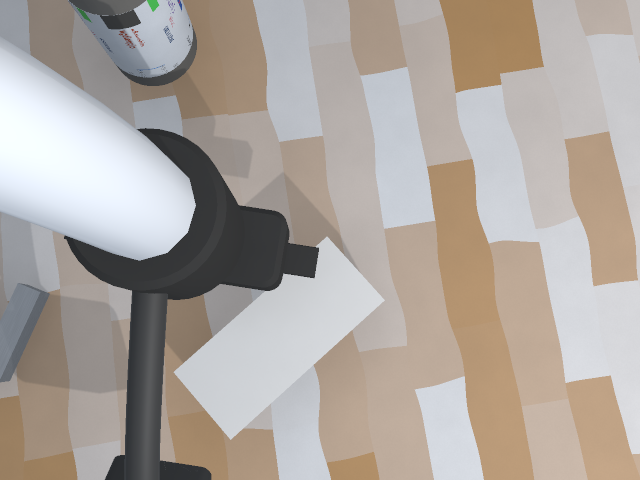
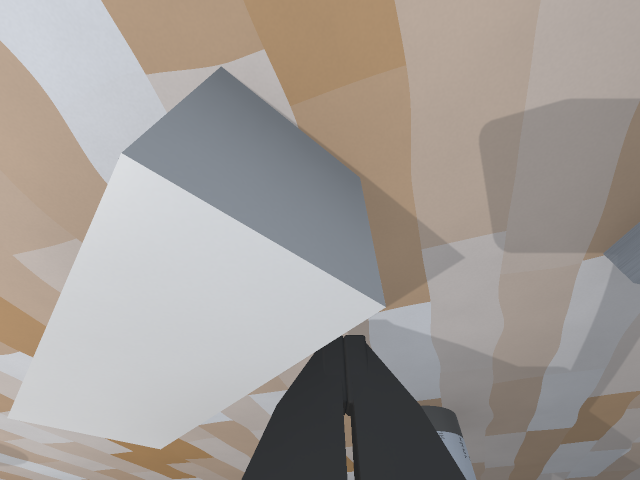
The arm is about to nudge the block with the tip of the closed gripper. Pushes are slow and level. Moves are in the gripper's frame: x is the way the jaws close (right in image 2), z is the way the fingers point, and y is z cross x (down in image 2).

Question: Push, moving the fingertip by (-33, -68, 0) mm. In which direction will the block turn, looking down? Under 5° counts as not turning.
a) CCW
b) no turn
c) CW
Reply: a
